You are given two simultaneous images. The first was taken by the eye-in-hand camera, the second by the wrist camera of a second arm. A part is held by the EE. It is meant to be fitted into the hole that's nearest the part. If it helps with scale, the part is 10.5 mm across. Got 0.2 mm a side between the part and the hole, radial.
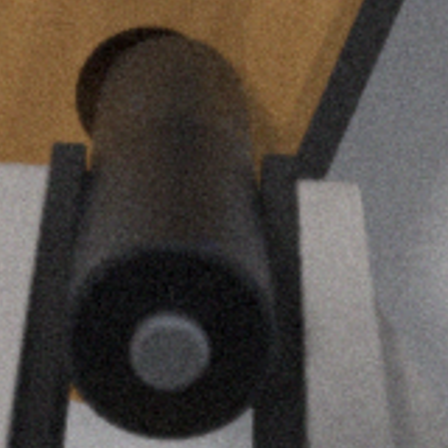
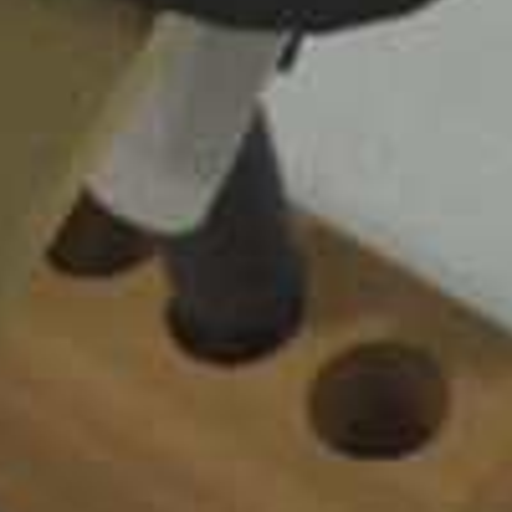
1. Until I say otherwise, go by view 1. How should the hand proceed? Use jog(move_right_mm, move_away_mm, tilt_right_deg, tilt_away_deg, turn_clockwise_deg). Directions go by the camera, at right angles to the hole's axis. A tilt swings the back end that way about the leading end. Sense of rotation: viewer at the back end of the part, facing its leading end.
jog(-1.6, 0.1, 0, 4, 0)
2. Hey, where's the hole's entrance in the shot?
(150, 98)
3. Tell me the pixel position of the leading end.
(172, 105)
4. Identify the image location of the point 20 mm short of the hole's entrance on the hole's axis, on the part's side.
(142, 204)
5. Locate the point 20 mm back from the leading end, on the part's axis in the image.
(171, 191)
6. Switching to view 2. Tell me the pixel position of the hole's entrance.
(235, 309)
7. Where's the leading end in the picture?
(239, 278)
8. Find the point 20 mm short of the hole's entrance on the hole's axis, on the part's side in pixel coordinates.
(200, 138)
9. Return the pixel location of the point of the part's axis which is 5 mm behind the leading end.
(227, 236)
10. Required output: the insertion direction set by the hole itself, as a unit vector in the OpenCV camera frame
[0.08, 0.68, 0.73]
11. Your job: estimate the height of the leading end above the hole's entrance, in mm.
2
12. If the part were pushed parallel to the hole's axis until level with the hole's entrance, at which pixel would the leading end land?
(242, 292)
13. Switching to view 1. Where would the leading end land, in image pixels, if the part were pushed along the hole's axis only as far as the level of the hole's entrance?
(172, 98)
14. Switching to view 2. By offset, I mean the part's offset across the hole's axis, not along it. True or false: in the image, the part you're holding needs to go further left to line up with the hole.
True
